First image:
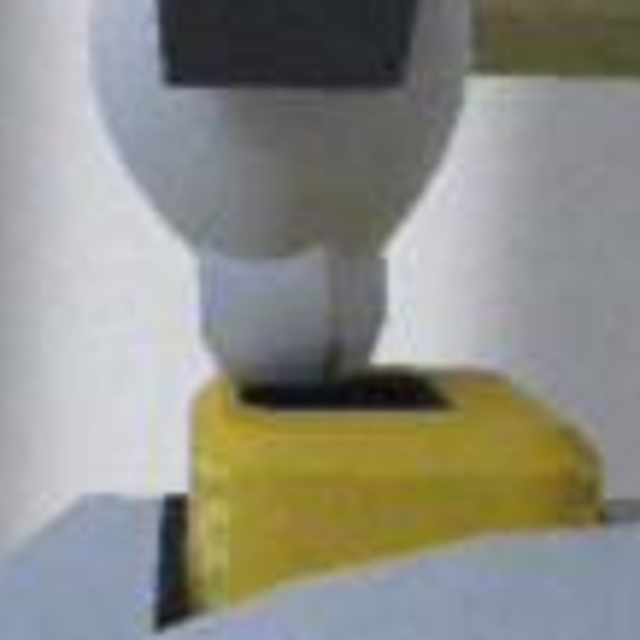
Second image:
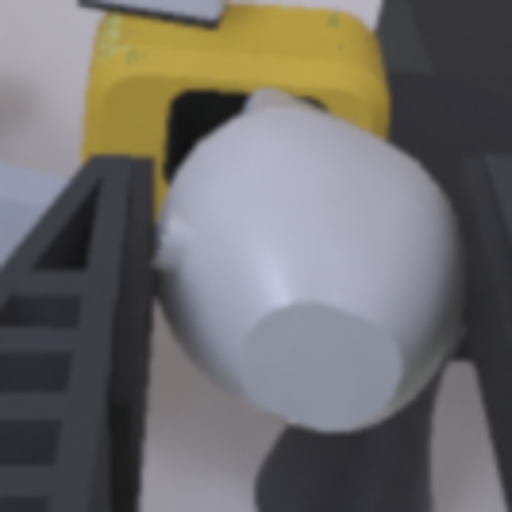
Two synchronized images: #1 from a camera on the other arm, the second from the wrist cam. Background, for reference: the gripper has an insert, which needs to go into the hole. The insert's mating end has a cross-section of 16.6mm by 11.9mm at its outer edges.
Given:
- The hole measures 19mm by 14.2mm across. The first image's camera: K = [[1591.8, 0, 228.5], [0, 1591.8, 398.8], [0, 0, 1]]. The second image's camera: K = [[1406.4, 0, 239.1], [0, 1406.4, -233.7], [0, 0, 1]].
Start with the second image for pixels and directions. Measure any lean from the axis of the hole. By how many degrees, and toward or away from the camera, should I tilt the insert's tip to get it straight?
4 degrees, toward the camera.
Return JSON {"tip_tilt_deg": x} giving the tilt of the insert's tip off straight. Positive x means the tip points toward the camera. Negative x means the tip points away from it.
{"tip_tilt_deg": -4}
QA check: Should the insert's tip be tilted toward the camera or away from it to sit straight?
The tip should be tilted 4° toward the camera.
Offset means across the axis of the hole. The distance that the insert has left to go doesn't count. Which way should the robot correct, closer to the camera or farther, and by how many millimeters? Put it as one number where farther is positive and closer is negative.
+1.8 mm
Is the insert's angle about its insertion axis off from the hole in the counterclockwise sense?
No.
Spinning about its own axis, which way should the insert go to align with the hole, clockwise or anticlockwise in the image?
It should go anticlockwise.
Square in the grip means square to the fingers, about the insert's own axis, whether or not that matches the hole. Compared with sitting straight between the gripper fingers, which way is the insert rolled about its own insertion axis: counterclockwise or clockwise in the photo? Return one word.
clockwise
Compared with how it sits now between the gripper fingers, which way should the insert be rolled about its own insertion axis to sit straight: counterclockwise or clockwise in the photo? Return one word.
counterclockwise
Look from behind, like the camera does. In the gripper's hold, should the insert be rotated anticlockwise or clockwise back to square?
It should be rotated anticlockwise by 25 degrees.
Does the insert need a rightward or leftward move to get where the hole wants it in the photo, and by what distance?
Leftward, 6.4 mm
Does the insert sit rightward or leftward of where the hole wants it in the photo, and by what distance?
Rightward, 6.4 mm
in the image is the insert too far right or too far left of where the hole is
too far right
